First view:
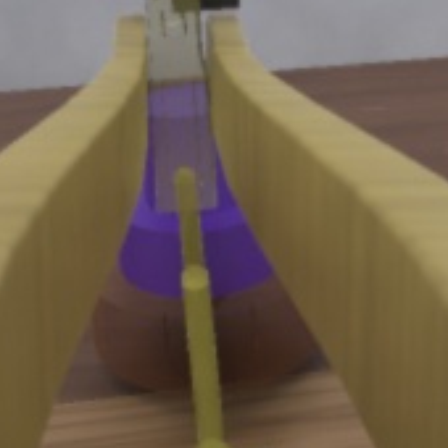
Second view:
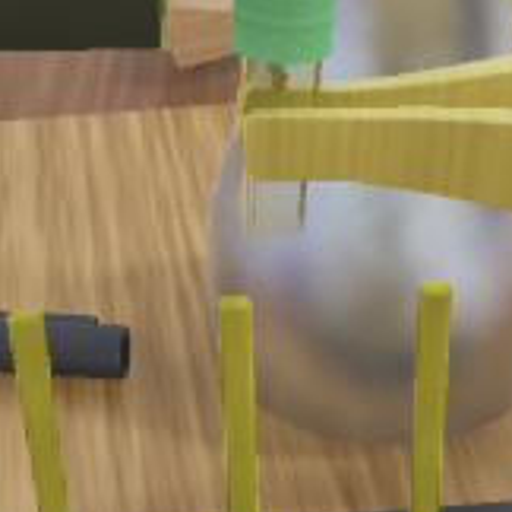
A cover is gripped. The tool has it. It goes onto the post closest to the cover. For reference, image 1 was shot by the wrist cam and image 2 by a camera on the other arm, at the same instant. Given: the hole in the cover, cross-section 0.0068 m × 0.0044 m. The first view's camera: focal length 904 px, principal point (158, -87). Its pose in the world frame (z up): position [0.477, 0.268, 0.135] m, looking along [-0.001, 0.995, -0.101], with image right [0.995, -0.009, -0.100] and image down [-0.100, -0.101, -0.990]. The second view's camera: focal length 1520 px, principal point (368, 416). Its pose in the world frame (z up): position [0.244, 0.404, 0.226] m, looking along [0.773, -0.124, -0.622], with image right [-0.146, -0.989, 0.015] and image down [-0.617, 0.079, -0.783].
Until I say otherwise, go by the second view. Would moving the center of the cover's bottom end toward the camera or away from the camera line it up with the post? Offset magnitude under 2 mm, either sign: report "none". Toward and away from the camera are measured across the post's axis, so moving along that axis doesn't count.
none
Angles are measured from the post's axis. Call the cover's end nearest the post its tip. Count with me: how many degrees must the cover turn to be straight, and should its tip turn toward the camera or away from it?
1.8 degrees, away from the camera.
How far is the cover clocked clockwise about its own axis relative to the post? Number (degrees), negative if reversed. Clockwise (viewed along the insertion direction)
-0.6
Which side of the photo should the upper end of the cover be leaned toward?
The left.
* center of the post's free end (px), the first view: (194, 271)
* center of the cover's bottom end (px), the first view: (185, 193)
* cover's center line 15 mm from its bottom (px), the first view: (178, 88)
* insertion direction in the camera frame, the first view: [0.10, 0.99, 0.10]
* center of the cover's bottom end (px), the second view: (271, 224)
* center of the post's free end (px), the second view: (233, 298)
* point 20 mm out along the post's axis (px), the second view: (228, 203)
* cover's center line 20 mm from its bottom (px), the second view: (277, 120)
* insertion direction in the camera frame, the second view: [-0.02, 0.78, 0.62]
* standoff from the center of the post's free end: 15 mm
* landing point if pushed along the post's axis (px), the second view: (273, 296)
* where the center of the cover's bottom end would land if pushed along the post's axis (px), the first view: (196, 298)
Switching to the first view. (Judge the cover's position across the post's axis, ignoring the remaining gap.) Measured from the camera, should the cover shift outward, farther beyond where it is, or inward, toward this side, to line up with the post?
Outward
